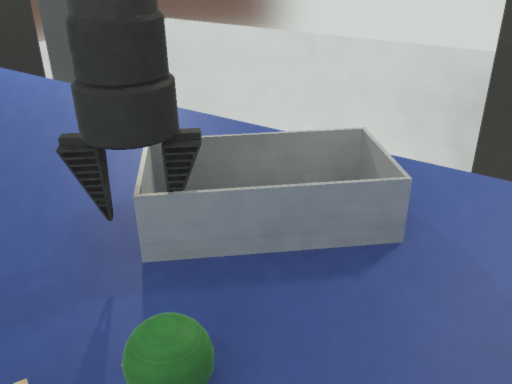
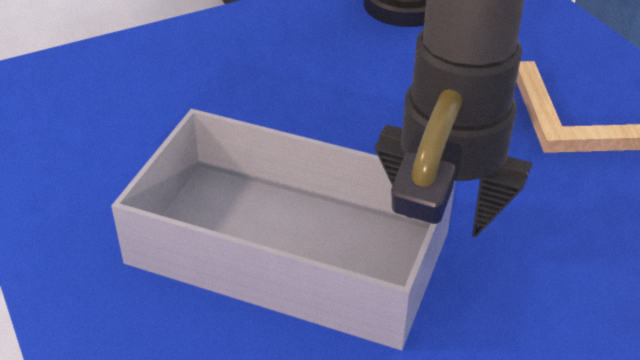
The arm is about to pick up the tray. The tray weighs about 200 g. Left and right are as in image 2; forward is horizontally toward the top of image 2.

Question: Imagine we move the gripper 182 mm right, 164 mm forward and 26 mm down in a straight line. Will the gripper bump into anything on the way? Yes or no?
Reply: Yes
